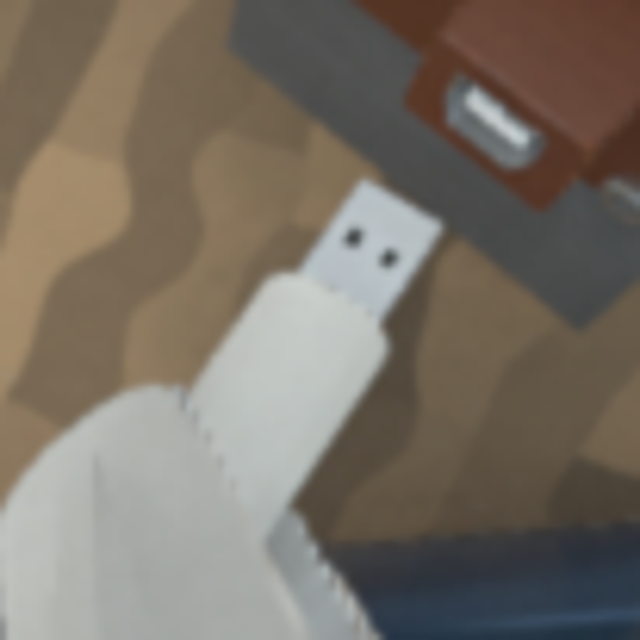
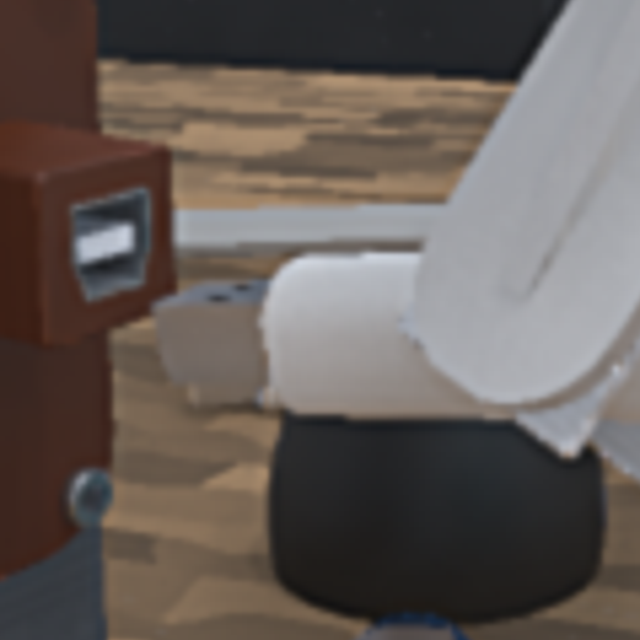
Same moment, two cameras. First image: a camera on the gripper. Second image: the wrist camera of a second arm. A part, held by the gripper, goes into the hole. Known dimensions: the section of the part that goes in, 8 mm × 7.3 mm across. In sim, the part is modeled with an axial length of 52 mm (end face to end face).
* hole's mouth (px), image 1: (490, 127)
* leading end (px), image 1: (393, 218)
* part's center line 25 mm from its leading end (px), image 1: (247, 434)
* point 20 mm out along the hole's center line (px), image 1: (337, 290)
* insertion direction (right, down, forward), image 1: [0.69, -0.72, 0.11]
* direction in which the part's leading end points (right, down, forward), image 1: [0.58, -0.77, 0.27]
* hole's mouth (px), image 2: (112, 244)
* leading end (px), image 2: (183, 334)
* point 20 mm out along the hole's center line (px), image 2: (285, 279)
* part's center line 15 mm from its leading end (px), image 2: (332, 334)
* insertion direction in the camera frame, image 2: [-0.82, -0.13, 0.55]
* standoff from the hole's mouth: 9.4 mm
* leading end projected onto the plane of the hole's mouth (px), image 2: (105, 316)
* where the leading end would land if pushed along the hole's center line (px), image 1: (461, 145)
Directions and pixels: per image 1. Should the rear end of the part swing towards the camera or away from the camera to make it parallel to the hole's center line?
away
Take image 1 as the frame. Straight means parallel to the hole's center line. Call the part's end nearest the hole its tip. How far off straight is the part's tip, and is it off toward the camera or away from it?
8°, away from the camera
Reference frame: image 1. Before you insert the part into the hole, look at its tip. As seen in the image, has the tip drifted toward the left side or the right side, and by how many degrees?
The left side, 8 degrees
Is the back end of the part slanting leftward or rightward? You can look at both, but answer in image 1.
It slants rightward.
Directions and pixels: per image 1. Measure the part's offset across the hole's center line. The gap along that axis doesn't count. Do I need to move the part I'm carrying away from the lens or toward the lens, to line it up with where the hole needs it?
I need to move it toward the lens.
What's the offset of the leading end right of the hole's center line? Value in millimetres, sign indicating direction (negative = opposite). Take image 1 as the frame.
-0.7
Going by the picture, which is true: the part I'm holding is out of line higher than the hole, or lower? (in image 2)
lower
